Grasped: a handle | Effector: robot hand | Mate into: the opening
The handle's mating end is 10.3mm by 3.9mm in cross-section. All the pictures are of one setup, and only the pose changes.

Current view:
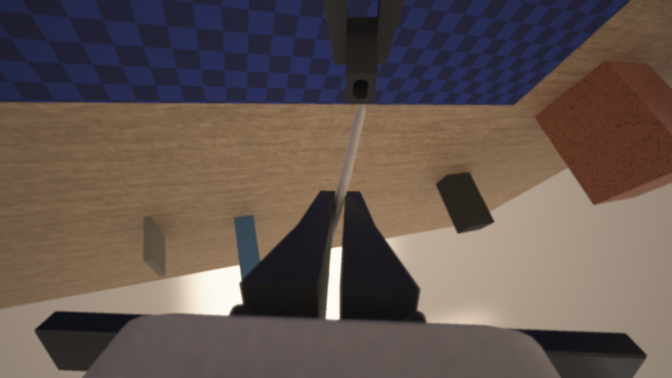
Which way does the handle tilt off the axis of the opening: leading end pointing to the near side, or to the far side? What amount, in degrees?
3.3° to the near side
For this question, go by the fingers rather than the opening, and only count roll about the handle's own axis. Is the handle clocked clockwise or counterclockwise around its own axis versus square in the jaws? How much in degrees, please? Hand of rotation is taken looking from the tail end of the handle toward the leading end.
14.2° clockwise
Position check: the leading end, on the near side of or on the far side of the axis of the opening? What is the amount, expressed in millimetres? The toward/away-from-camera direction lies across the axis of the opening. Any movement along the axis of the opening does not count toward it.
0.1 mm to the far side
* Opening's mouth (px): (360, 89)
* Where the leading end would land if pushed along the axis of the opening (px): (361, 89)
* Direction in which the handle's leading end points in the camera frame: [0.22, -0.92, 0.34]

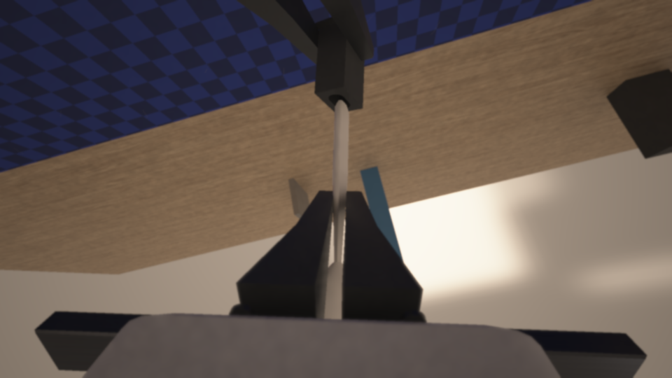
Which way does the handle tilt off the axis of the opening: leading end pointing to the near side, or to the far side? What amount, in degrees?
4.1° to the far side
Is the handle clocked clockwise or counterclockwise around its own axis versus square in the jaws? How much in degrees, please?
27.3° counterclockwise
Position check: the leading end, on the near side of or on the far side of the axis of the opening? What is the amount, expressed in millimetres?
0.8 mm to the far side
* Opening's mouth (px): (339, 101)
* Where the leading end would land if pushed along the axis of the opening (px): (342, 102)
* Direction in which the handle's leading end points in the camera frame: [0.03, -0.96, 0.28]

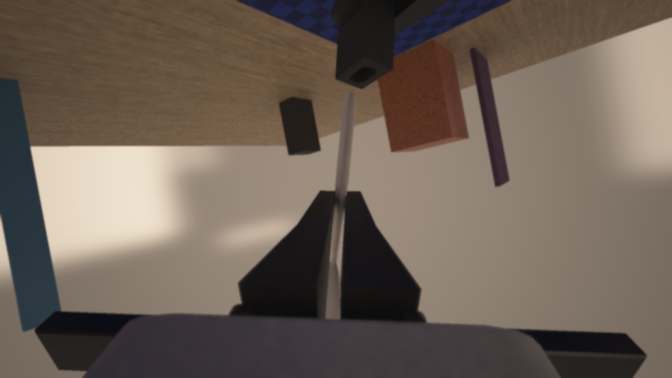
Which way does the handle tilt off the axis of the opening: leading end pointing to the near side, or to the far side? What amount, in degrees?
11.0° to the near side
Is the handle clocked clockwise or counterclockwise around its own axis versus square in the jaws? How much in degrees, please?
19.1° clockwise
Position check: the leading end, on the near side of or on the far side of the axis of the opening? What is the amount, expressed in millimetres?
0.2 mm to the far side
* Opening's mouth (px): (362, 75)
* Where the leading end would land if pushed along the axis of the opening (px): (351, 75)
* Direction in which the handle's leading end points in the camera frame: [0.10, -0.99, -0.04]

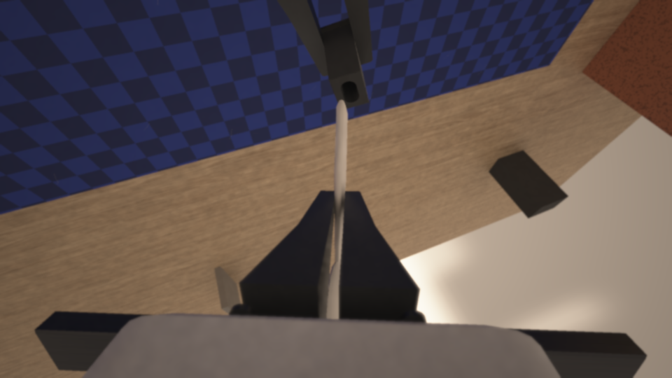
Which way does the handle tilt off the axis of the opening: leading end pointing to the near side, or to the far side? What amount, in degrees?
10.7° to the near side
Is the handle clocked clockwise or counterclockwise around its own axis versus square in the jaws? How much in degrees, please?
12.9° counterclockwise
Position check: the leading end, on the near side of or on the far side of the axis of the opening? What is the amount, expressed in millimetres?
0.5 mm to the far side
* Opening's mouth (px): (350, 92)
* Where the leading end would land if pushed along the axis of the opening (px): (341, 94)
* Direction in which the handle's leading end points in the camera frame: [0.03, -0.96, 0.28]

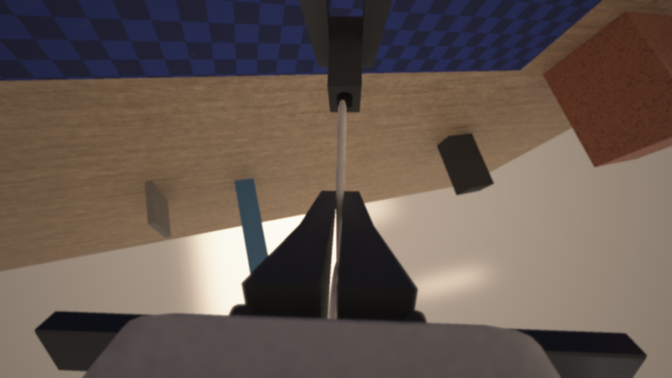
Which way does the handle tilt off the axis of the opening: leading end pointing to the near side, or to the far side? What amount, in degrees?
0.0°
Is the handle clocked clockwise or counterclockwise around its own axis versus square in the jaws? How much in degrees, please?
0.0°
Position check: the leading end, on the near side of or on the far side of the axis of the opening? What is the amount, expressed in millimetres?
1.7 mm to the far side
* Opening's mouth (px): (344, 100)
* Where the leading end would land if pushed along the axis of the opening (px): (342, 102)
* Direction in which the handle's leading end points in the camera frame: [0.03, -0.96, 0.28]

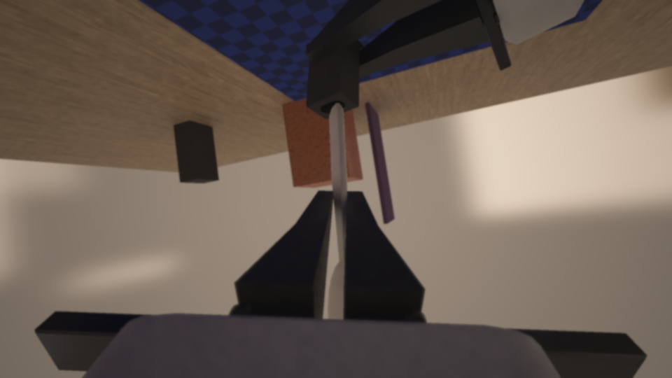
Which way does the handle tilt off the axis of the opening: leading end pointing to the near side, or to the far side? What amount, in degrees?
4.0° to the far side
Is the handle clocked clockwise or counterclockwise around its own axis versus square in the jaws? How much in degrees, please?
31.4° clockwise
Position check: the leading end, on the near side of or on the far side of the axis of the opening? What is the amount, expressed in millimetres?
1.5 mm to the near side
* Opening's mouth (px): (332, 107)
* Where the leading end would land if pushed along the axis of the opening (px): (335, 105)
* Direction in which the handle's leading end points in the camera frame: [-0.04, -0.94, 0.35]

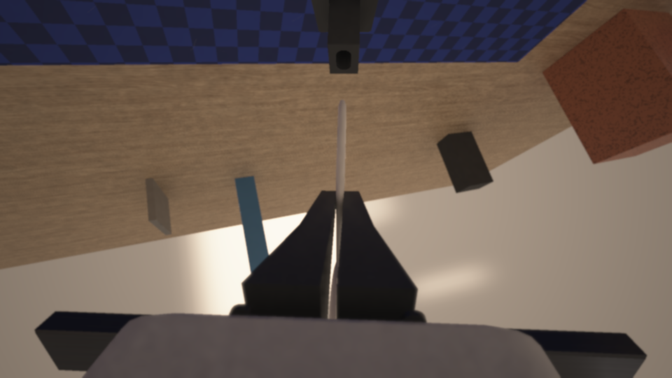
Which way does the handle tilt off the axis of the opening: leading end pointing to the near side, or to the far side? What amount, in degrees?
0.0°
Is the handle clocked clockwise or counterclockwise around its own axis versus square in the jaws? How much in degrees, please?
0.0°
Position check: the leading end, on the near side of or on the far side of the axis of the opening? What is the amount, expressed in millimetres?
0.0 mm
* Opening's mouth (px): (343, 60)
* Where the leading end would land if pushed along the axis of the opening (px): (343, 60)
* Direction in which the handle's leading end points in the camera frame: [0.03, -0.96, 0.28]

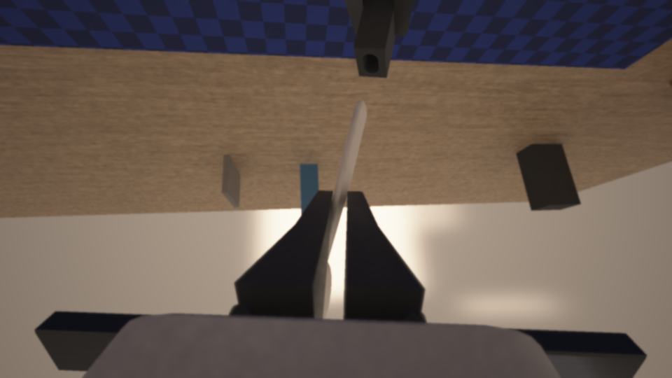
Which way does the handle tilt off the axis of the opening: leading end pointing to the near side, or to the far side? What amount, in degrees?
0.2° to the near side
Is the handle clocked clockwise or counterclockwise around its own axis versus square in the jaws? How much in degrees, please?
21.8° counterclockwise
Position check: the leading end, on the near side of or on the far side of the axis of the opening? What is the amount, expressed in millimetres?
3.7 mm to the near side
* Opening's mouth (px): (370, 64)
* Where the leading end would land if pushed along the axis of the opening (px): (372, 59)
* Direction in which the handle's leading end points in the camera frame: [0.23, -0.94, 0.23]
